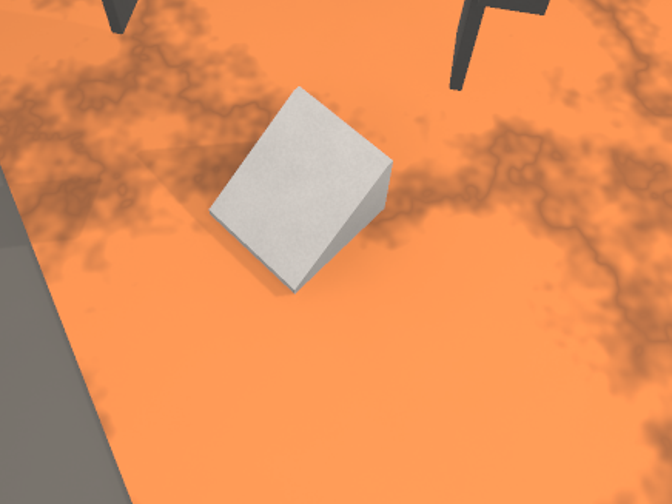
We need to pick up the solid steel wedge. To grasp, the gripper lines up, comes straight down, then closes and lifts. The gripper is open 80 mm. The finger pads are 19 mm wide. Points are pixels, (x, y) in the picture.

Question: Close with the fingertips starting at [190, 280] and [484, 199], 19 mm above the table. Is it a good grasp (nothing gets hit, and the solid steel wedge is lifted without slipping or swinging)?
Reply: No
